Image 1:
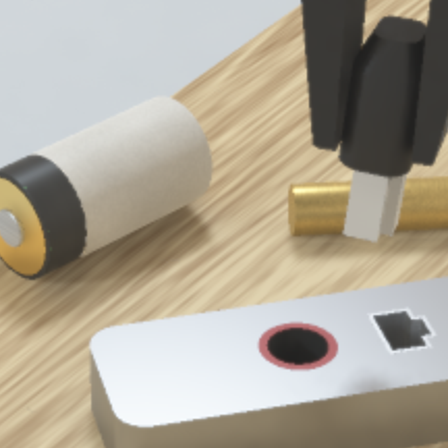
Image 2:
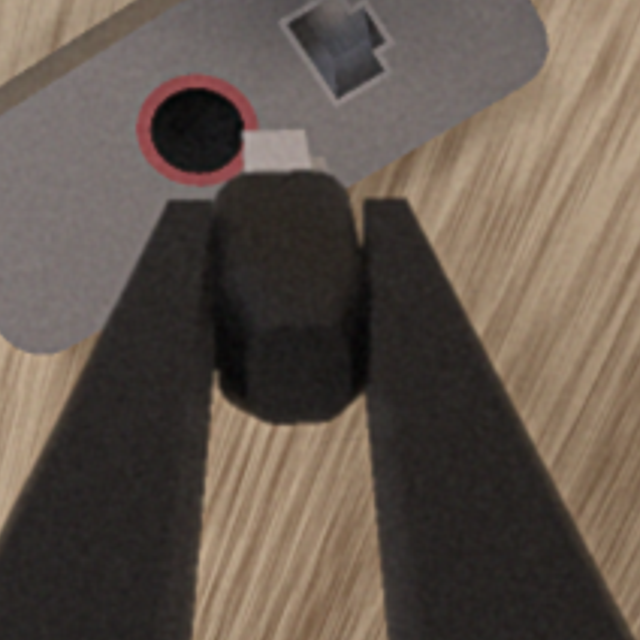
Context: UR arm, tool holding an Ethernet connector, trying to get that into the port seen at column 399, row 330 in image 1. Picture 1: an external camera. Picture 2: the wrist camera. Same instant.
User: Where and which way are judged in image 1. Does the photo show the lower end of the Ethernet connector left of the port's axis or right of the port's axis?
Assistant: left
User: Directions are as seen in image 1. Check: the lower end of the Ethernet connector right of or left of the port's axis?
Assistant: left
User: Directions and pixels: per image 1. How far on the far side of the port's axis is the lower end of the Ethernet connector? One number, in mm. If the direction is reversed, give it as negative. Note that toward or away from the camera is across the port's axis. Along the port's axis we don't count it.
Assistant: -4
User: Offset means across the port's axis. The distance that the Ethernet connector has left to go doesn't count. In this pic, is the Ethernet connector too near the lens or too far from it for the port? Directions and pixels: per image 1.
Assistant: Too near
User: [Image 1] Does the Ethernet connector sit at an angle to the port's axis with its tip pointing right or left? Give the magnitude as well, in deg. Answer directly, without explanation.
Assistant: left, 3.4°
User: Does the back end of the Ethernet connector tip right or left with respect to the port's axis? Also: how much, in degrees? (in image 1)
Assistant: right, 3.4°
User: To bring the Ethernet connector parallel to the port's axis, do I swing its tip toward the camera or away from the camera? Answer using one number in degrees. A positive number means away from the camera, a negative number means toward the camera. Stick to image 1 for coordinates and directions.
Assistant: +1.3
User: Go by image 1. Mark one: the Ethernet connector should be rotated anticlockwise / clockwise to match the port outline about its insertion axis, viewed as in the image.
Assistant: anticlockwise
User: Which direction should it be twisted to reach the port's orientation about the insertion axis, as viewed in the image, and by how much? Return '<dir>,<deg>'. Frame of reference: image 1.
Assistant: counterclockwise,32.6
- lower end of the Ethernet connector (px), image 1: (366, 224)
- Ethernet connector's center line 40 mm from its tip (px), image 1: (400, 31)
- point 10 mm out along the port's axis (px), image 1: (404, 290)
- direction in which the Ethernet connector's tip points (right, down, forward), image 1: [-0.02, 0.74, 0.67]
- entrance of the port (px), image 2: (336, 47)
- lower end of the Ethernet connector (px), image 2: (274, 178)
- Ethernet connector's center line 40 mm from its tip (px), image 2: (298, 372)
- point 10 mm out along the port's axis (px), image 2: (339, 75)
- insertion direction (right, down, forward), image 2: [-0.01, -0.41, 0.91]
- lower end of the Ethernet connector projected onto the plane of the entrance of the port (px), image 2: (275, 87)
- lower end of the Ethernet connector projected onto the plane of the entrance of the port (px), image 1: (355, 338)
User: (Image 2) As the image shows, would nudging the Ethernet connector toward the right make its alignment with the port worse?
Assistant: No
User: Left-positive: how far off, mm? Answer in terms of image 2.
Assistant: 8 mm
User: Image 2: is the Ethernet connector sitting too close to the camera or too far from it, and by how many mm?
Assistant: too far from the camera, 5 mm
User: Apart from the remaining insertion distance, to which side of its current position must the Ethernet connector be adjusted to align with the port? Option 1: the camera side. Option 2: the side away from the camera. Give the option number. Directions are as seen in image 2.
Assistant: 1
